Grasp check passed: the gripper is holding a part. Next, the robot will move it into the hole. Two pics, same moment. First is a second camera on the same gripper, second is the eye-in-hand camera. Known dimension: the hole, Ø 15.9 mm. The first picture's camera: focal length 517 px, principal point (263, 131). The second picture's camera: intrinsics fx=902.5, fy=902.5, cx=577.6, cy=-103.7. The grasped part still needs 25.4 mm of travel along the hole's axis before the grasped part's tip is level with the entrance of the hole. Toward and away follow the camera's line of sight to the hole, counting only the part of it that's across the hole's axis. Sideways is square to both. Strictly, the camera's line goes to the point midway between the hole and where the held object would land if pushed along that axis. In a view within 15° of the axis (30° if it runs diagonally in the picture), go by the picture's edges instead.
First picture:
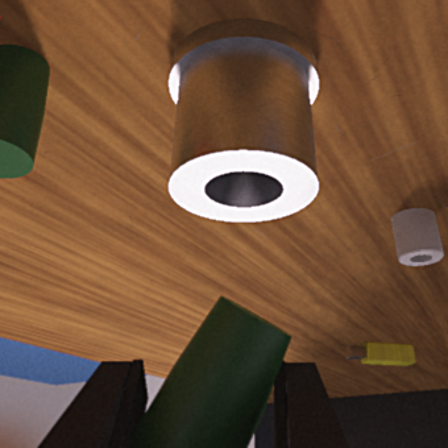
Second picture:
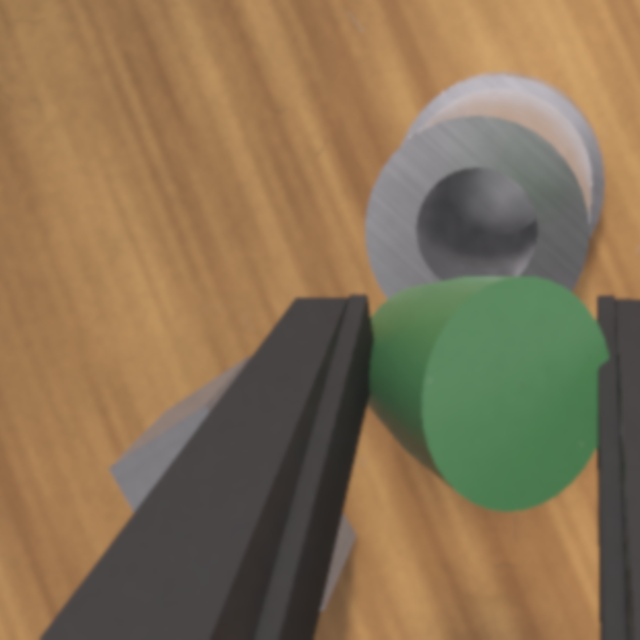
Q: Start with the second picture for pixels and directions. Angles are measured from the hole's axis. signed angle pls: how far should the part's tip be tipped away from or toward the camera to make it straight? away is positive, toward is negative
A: -28°
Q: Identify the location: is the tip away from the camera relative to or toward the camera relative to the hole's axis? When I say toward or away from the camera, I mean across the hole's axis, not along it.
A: away
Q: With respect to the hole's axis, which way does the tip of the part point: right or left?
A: left
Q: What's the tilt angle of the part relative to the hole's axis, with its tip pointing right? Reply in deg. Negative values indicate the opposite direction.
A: -20
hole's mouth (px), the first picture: (244, 190)
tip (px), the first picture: (255, 315)
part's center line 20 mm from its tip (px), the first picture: (191, 439)
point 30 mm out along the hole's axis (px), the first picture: (243, 353)
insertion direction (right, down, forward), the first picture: [-0.02, -0.83, 0.56]
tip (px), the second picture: (420, 355)
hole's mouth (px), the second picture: (476, 229)
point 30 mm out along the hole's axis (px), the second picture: (432, 321)
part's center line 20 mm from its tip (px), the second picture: (499, 381)
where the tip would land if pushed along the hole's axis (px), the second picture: (460, 270)
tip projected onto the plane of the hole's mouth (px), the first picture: (254, 177)
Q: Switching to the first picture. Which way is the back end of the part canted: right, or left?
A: It's canted left.
